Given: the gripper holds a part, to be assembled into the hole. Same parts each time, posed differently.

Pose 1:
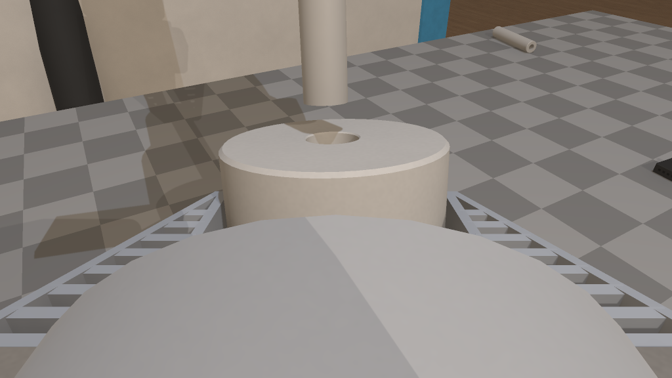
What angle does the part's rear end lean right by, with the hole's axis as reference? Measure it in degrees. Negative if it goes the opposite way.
0
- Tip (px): (325, 102)
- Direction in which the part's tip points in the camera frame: [0.03, 0.94, 0.33]

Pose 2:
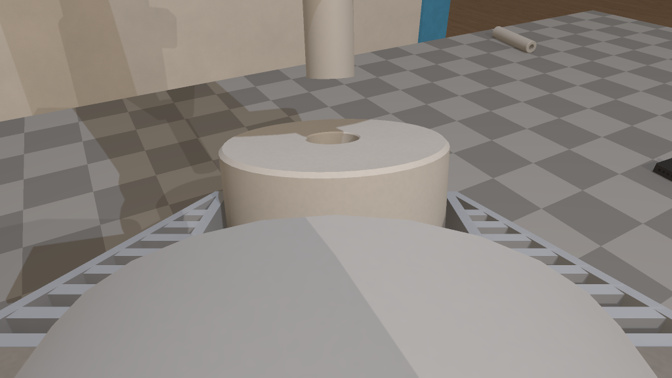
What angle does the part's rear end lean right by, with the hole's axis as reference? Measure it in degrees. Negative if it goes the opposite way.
0
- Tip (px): (330, 76)
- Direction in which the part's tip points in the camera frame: [0.03, 0.94, 0.33]

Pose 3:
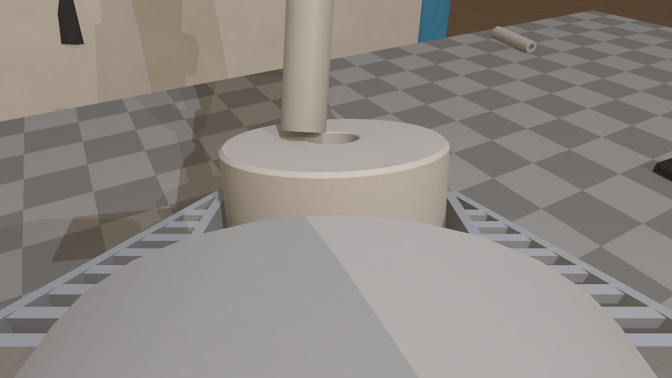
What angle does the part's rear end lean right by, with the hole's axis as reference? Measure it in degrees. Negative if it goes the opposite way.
6
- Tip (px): (303, 131)
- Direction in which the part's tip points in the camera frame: [-0.06, 0.99, 0.16]

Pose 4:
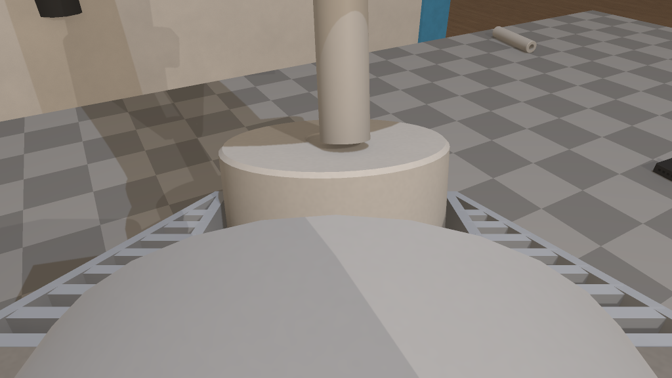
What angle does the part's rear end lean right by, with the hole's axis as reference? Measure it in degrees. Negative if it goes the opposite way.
-1
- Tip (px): (345, 139)
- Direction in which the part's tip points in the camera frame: [0.04, 0.96, 0.29]

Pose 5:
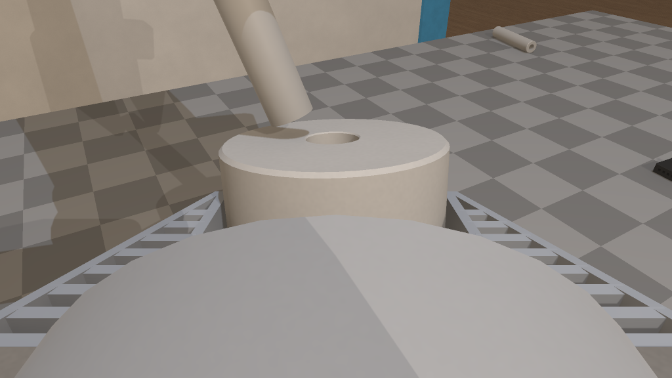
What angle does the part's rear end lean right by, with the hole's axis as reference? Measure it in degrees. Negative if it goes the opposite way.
-20
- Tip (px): (291, 116)
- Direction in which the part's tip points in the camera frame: [0.36, 0.85, 0.38]

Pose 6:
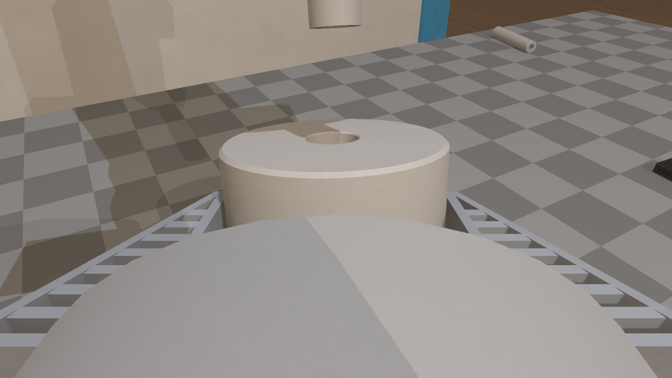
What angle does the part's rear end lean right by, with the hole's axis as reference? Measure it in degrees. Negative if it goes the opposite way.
-1
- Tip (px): (335, 26)
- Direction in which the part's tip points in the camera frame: [0.05, 0.95, 0.30]

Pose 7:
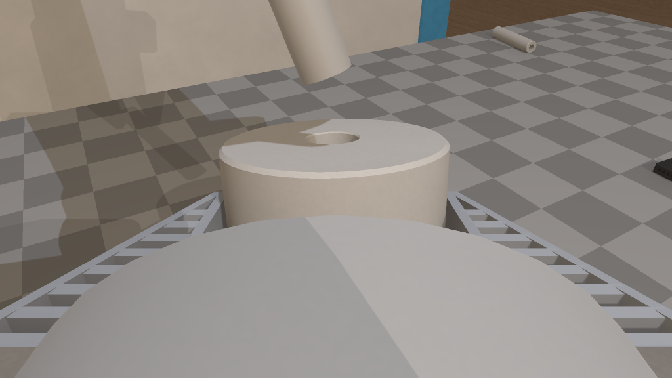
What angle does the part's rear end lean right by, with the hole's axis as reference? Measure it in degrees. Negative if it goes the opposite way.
-19
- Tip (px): (326, 74)
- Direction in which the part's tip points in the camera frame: [0.35, 0.85, 0.40]

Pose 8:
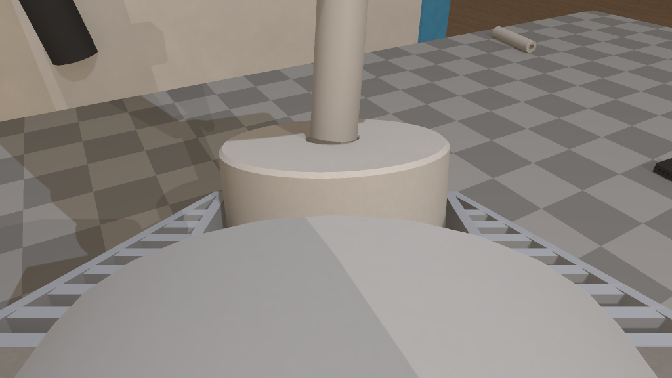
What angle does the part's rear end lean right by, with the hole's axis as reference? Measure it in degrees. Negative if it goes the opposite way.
5
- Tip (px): (333, 136)
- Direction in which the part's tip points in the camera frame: [-0.07, 0.95, 0.31]
